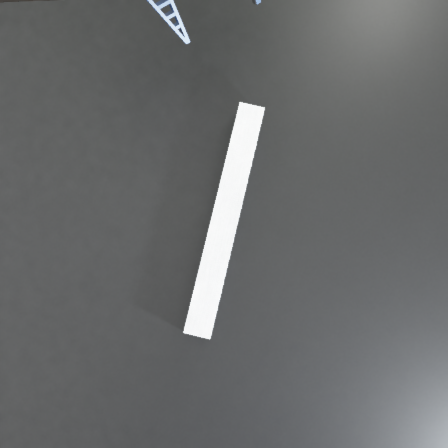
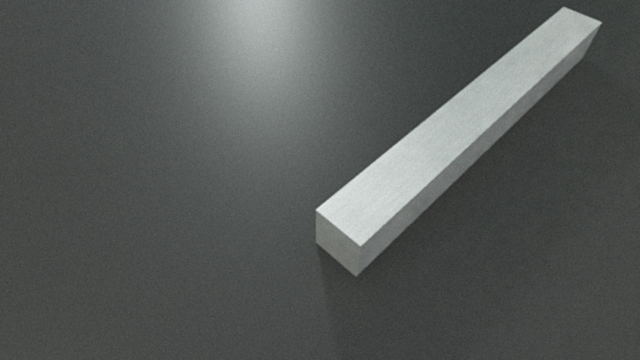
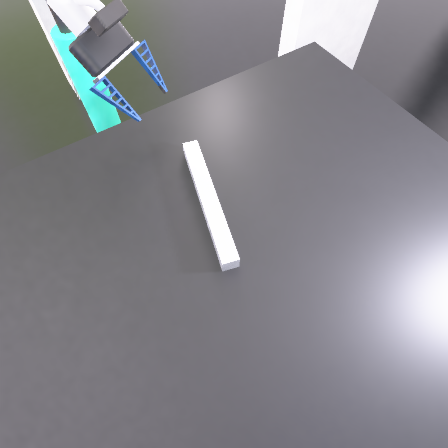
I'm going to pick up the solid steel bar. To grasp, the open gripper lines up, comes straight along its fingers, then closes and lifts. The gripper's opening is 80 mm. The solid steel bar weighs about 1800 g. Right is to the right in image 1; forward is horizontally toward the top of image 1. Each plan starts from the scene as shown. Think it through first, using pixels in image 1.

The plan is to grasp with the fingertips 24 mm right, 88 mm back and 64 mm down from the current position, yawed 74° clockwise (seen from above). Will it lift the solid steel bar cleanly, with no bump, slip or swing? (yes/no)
Open fingertips: (217, 99) and (269, 144)
Their height above the table: 12 mm
Way in: clear.
The fingers overlap it by 26 mm from their tips.
Width at the pads: 39 mm
Once gripped, the pads press on it about 15° from head-on.
Weight: about 1800 g
Center of mass: (225, 218)
That's more twist than the pads can resist.
Answer: no

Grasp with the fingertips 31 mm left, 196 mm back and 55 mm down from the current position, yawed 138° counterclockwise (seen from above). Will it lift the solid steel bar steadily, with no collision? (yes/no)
Open fingertips: (159, 205) and (230, 218)
Their height above the table: 21 mm
Way in: a finger hits the solid steel bar at (229, 228).
Answer: no

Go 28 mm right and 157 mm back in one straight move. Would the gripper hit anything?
Path of the gripper's tip: (222, 22) to (249, 165)
Height above the table: 76 mm to 76 mm
Nothing is in the way.
Answer: No

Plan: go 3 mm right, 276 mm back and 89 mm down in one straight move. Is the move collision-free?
Path of the gripper's tip: (222, 22) to (225, 285)
Height above the table: 76 mm to -13 mm
After 142 mm, a finger hits the solid steel bar at (254, 135).
Answer: No.

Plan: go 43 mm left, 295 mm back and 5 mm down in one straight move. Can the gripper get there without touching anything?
Path of the gripper's tip: (222, 22) to (179, 301)
Height above the table: 76 mm to 71 mm
Nothing is in the way.
Answer: Yes
